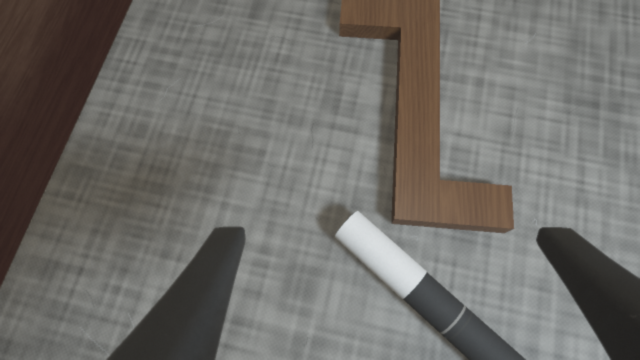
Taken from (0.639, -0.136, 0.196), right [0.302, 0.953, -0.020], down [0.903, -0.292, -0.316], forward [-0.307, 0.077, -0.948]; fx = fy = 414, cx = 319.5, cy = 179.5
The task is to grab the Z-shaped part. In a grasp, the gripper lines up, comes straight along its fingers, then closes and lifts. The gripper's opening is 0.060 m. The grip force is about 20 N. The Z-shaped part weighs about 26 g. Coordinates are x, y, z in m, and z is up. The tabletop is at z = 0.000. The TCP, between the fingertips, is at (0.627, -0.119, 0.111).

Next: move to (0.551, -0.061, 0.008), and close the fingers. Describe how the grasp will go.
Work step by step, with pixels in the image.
Open fingertips: (356, 98) and (474, 97)
Their height above the table: 0.008 m
Way in: clear.
The fingers overlap it by 0.007 m from their tips.
Width at the pads: 0.020 m
Once gripped, the pads press on it about 5° from head-on.
Weight: about 26 g
Center of mass: (417, 103)
The pads can hold that.
Answer: It's held firmly, and lifts cleanly.

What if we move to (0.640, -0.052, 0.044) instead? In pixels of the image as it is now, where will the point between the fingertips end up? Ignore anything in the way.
(550, 246)

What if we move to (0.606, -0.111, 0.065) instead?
(369, 192)
